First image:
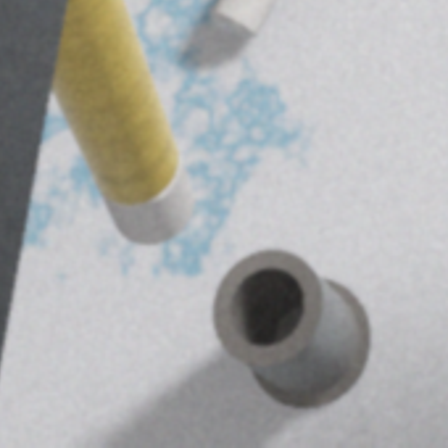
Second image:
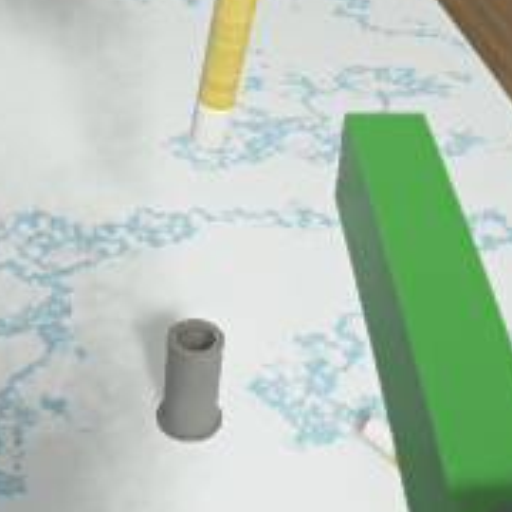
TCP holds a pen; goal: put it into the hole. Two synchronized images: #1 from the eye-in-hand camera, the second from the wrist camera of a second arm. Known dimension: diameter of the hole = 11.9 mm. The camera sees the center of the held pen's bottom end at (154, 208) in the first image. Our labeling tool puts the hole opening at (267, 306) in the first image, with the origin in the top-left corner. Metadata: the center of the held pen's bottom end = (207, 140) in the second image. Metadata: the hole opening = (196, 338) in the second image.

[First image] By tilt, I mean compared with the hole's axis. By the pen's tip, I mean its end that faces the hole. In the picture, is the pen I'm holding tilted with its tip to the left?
Yes

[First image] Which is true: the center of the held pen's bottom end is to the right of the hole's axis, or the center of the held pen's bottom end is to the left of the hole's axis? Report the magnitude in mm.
Right, 1.3 mm

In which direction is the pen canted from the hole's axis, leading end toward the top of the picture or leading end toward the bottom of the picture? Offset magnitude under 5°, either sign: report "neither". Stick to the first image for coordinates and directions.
Down

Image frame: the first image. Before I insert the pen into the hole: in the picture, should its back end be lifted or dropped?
Dropped
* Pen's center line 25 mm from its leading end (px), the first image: (119, 124)
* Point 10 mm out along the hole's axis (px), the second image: (198, 313)
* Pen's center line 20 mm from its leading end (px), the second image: (219, 79)
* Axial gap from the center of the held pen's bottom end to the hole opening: 71.2 mm
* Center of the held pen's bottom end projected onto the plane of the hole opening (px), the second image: (192, 340)
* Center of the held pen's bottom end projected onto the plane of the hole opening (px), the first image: (275, 310)
